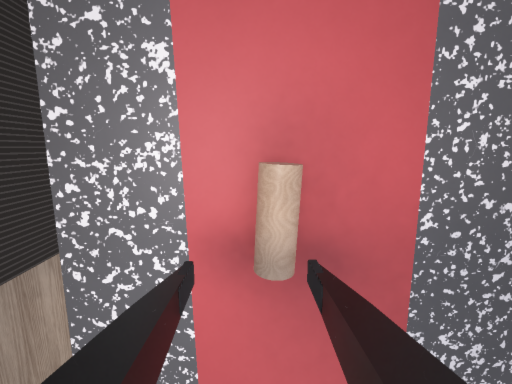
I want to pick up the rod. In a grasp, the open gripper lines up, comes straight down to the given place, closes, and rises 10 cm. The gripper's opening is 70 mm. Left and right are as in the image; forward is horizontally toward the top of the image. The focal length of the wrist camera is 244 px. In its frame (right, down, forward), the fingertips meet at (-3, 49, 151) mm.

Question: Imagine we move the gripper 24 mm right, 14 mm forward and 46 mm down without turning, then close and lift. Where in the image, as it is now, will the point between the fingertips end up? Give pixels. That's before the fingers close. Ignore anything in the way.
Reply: (280, 225)

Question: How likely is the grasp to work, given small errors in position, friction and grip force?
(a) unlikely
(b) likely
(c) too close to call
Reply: a

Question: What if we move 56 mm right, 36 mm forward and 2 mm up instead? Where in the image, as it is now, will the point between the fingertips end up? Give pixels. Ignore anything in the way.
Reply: (345, 215)

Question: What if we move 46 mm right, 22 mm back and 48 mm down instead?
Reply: (306, 266)

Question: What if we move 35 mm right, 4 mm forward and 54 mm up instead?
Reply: (339, 327)

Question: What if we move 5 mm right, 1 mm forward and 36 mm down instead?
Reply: (257, 247)
